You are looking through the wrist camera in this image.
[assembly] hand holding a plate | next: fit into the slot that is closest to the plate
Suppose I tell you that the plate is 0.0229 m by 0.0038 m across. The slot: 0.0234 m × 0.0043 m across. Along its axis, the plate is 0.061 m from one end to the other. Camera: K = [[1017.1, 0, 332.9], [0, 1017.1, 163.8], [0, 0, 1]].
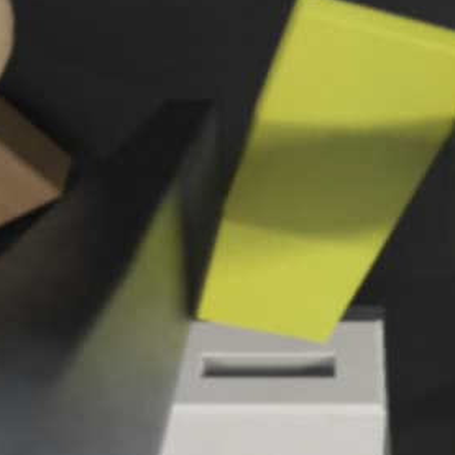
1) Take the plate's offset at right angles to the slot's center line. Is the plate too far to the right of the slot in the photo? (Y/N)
N
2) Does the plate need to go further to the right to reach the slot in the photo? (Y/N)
Y
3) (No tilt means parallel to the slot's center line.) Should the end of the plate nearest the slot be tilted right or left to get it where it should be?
right
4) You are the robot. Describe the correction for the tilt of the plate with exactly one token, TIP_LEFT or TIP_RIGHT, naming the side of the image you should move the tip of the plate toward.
TIP_RIGHT
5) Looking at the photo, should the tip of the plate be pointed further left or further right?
It should be pointed further right.
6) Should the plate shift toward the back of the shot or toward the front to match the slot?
Toward the back
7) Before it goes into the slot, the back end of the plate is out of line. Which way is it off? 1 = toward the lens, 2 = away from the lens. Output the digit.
1
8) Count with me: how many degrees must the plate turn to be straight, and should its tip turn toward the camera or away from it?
2.8 degrees, toward the camera.
